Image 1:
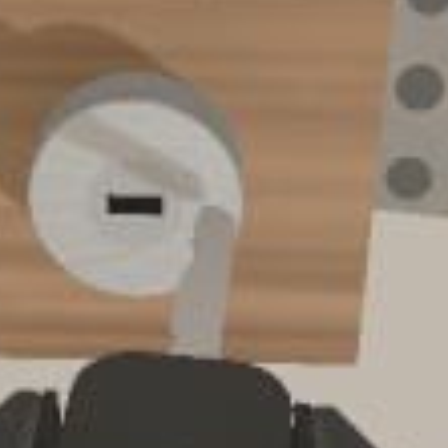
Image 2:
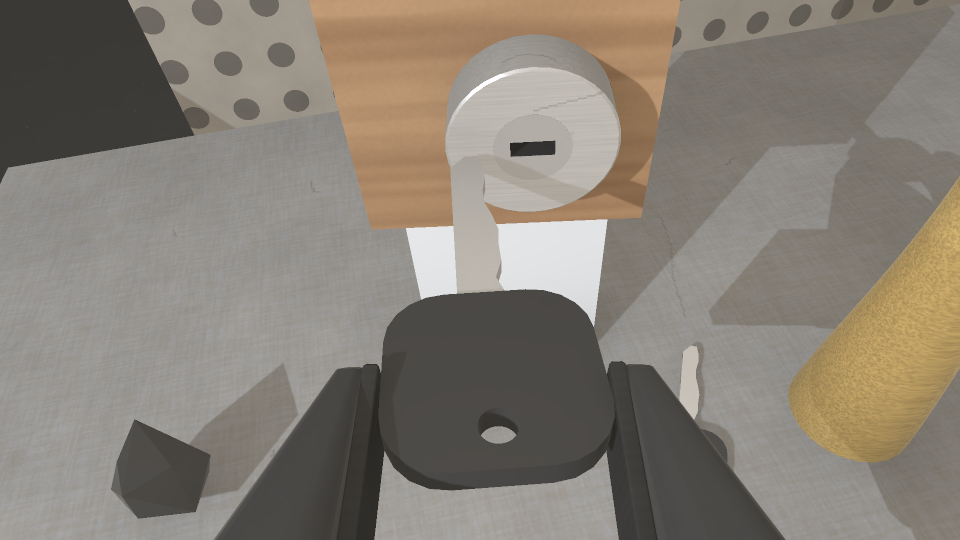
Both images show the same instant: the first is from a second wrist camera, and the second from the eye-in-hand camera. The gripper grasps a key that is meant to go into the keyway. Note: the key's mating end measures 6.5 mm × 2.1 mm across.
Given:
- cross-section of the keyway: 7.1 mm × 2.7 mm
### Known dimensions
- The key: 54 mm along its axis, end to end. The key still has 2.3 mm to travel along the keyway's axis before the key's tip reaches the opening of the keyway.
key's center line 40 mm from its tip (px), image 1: (178,422)
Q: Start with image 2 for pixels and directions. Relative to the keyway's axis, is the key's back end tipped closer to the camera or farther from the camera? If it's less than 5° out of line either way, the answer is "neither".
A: closer
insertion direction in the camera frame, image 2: [0.00, -0.75, 0.66]
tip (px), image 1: (211,212)
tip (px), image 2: (470,162)
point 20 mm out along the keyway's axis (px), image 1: (125,282)
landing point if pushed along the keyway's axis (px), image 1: (211,204)
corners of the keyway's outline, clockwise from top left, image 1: (107,194), (163,195), (163,215), (107,213)
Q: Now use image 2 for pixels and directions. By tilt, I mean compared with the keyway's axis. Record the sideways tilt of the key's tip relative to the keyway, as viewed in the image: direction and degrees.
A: Left, 4°
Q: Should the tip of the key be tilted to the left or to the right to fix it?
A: The tip should be tilted to the right.
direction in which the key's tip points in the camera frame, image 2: [-0.07, -0.67, 0.74]
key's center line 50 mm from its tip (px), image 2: (499,440)
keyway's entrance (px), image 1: (135,204)
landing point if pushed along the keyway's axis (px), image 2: (471,153)
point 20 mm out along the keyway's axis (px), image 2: (540,239)
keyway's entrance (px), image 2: (532,148)
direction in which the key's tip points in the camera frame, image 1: [0.08, -0.68, 0.73]
